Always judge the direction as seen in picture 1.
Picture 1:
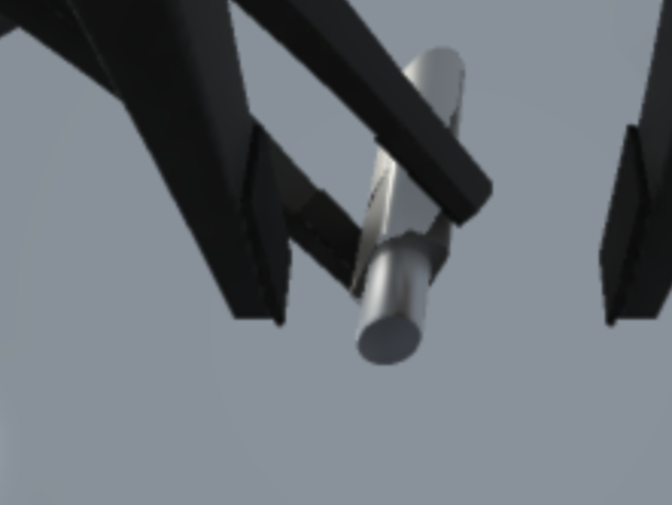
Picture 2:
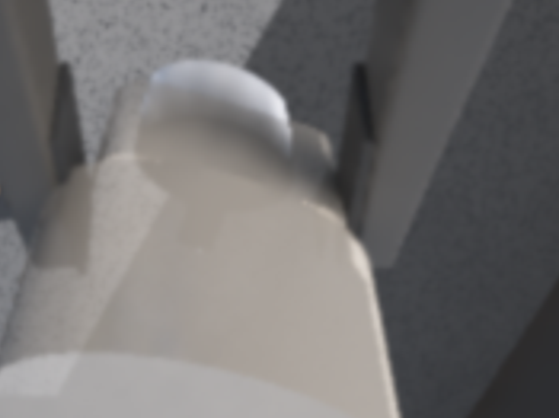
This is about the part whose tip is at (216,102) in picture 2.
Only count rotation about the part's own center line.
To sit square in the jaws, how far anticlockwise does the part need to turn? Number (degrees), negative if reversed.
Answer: -18
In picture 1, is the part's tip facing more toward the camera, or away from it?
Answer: toward
